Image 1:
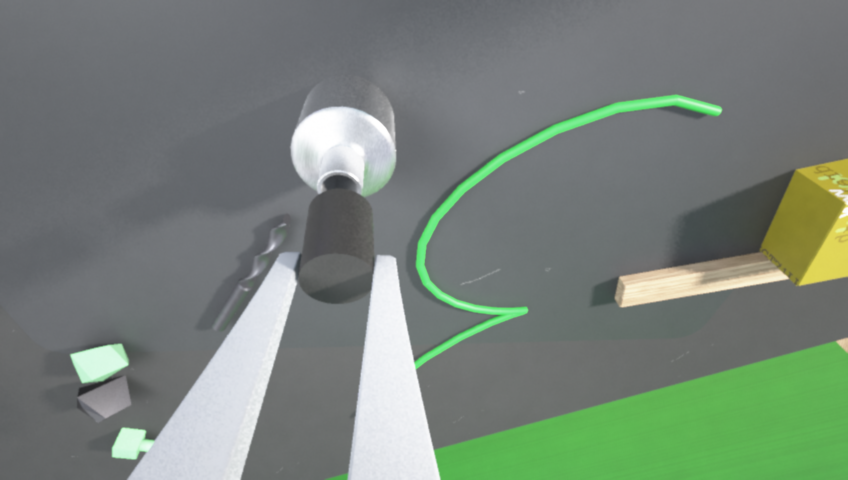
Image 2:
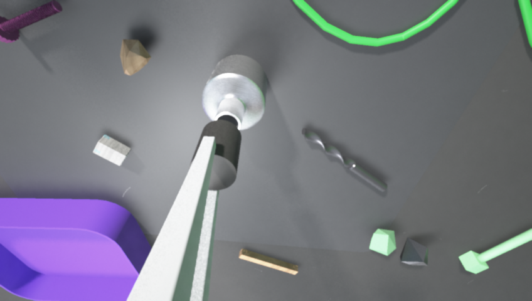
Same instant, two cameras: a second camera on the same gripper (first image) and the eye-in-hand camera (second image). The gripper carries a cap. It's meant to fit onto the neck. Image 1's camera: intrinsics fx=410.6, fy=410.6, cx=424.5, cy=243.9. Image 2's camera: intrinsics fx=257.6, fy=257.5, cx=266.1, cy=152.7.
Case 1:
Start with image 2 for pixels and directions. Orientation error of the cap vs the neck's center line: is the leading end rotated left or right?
left
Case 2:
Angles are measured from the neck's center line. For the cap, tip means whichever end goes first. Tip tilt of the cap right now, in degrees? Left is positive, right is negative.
+1.8°
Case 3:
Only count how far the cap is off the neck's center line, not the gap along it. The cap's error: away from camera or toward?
Toward the camera.
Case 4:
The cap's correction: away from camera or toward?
Away from the camera.
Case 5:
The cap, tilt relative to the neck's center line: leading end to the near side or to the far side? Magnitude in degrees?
far side, 2.6°
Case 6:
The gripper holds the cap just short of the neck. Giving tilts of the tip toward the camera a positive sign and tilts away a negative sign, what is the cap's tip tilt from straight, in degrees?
-2.6°
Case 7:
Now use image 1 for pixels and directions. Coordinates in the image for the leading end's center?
[340, 213]
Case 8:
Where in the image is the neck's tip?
[339, 190]
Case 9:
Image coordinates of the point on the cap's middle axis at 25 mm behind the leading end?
[337, 276]
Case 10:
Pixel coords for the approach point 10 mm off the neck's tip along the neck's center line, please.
[337, 208]
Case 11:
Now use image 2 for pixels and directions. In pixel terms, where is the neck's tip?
[227, 124]
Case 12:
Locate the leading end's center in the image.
[221, 136]
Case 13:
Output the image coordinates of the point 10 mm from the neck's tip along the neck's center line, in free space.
[224, 135]
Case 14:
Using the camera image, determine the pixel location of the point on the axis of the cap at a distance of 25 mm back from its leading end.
[213, 170]
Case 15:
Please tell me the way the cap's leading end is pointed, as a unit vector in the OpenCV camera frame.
[0.00, -0.60, 0.80]
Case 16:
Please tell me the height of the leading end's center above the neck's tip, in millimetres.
13.3 mm
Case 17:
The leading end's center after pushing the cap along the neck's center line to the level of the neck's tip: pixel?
[226, 122]
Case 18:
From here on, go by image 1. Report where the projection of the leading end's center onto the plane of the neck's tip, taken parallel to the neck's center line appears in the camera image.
[344, 189]
